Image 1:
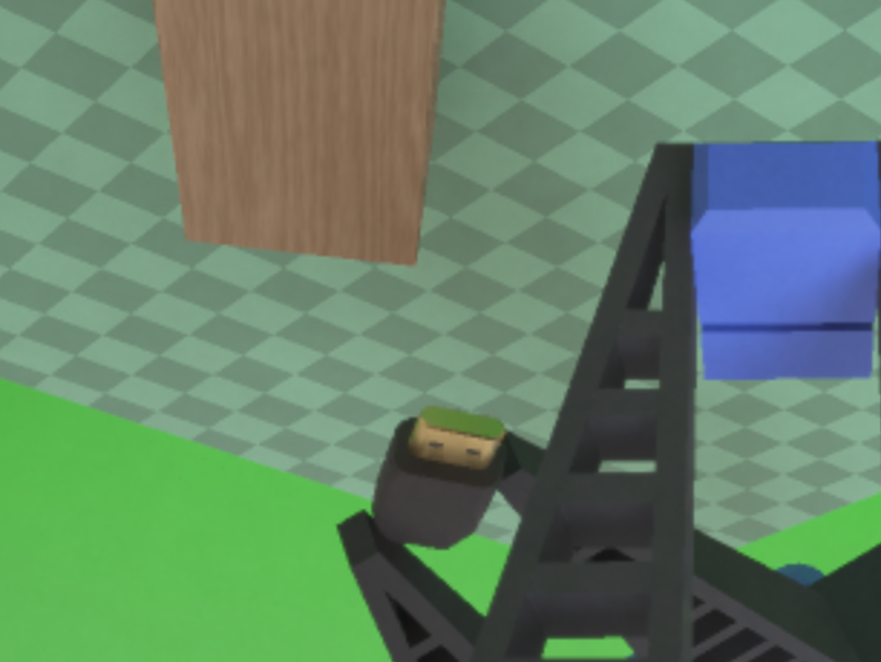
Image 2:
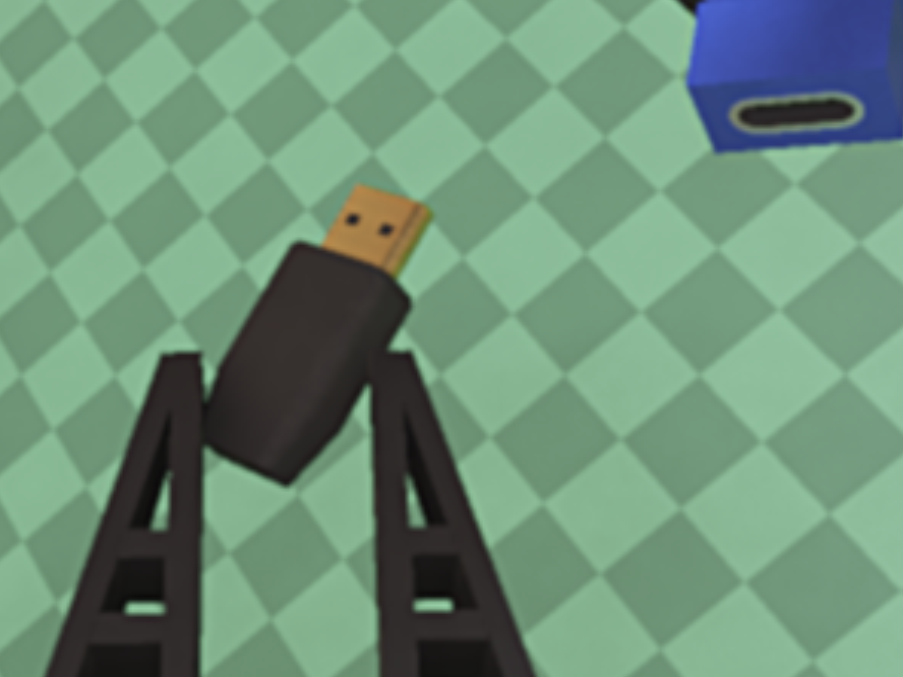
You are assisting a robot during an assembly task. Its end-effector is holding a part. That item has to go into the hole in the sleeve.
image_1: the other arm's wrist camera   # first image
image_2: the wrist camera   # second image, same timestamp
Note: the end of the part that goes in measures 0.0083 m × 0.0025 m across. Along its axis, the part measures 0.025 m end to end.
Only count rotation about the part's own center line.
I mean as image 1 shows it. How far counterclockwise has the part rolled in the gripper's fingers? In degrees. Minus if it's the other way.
-34
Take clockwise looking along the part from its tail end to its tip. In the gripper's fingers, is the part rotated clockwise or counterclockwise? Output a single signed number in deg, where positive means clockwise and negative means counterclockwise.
-34
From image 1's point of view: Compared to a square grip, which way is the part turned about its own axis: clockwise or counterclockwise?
Clockwise
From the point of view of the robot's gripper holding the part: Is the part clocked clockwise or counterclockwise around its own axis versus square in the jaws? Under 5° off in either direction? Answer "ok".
Counterclockwise
